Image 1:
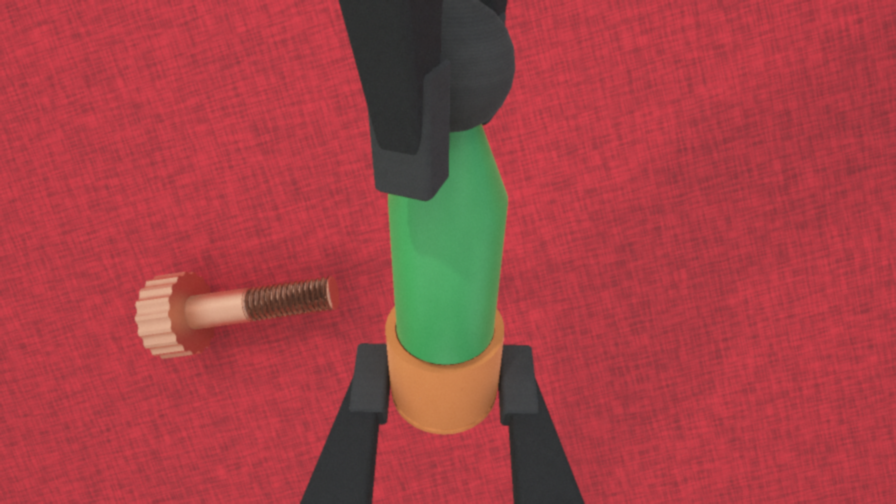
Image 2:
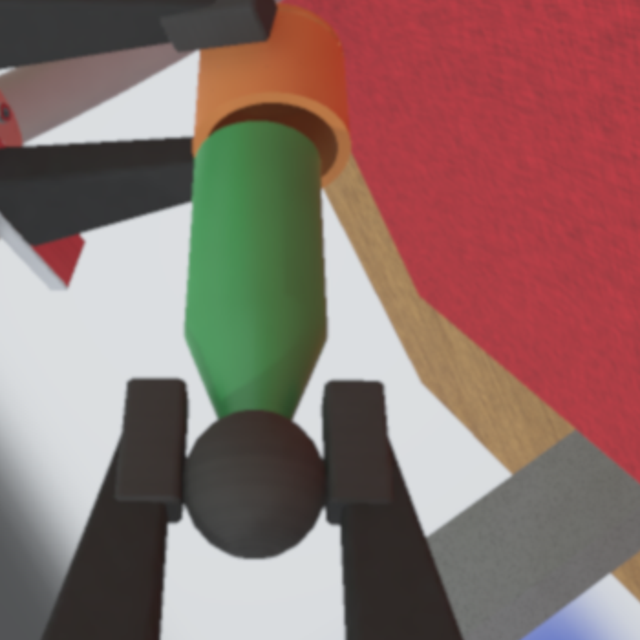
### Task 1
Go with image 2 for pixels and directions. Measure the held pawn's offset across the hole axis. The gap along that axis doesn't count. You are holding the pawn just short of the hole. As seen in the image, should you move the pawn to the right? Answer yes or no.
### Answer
Yes
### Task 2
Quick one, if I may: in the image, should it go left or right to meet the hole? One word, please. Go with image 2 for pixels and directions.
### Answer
right
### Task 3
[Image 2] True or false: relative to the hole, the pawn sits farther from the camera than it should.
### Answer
True
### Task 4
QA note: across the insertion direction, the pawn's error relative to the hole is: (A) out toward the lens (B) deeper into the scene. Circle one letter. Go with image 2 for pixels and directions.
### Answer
B
